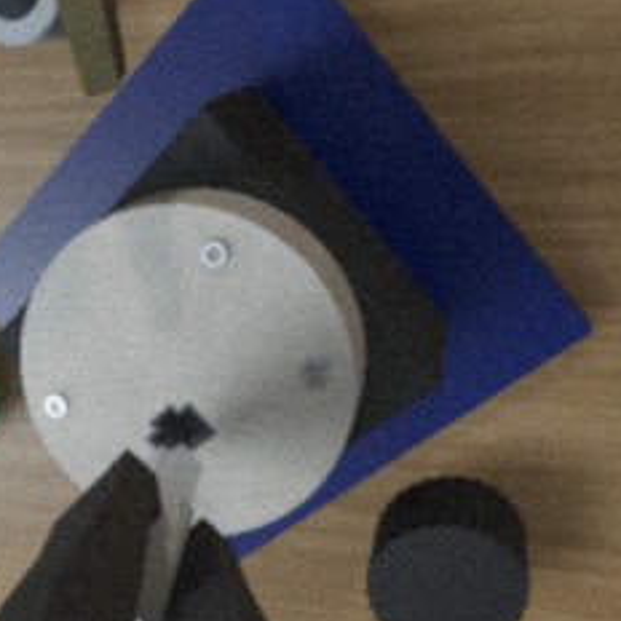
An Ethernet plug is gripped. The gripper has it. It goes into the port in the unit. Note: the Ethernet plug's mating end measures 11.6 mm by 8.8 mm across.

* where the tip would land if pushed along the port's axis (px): (189, 443)
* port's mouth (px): (180, 435)
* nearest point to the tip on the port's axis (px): (163, 459)
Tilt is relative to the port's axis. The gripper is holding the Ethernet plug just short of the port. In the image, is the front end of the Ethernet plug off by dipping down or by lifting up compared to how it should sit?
up
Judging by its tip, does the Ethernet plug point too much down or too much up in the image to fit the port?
up
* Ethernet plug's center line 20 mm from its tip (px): (152, 527)
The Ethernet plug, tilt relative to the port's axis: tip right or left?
left
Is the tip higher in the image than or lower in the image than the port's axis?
lower
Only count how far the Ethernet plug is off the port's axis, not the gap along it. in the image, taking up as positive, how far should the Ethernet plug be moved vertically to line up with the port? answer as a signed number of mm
+1.6 mm
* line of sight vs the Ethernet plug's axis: 36 degrees
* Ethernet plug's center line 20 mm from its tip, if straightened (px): (143, 514)
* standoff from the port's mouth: 12.3 mm
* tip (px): (173, 468)
